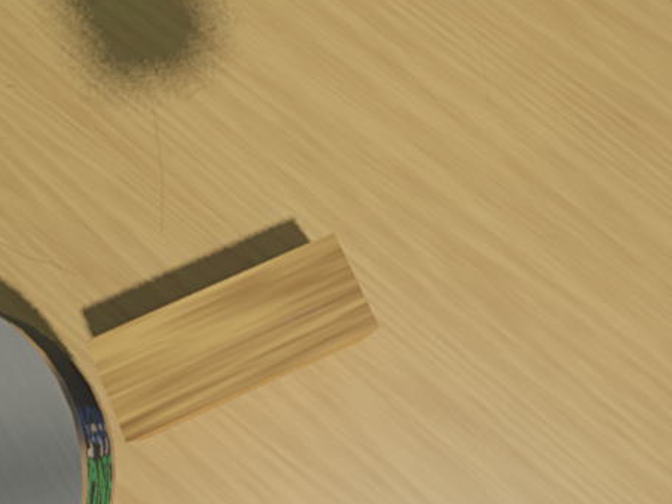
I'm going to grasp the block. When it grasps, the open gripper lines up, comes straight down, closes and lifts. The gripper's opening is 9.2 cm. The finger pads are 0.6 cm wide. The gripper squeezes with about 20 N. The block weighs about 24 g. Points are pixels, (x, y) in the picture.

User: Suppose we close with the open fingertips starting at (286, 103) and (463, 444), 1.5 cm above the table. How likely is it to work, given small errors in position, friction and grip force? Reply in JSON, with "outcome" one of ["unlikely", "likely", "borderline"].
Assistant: {"outcome": "unlikely"}
